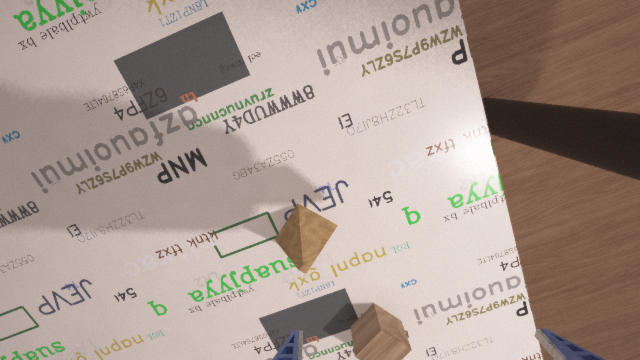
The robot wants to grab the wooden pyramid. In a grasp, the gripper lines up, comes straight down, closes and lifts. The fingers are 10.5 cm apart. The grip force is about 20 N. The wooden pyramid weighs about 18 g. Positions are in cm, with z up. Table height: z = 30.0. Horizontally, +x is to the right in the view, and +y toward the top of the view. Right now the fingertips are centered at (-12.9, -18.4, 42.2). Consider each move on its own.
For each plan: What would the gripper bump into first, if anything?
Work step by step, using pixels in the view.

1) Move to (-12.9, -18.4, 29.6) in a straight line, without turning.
Path of the gripper's tip: (420, 332) to (371, 217)
Height above the table: 12.2 cm to -0.4 cm
After 8.4 cm, a finger hits the wooden pyramid at (301, 244).
Answer: The wooden pyramid

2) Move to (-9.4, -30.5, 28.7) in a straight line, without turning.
Path of the gripper's tip: (420, 332) to (399, 327)
Height above the table: 12.2 cm to -1.3 cm
After 16.8 cm, a finger hits the table at (343, 326).
Answer: The table
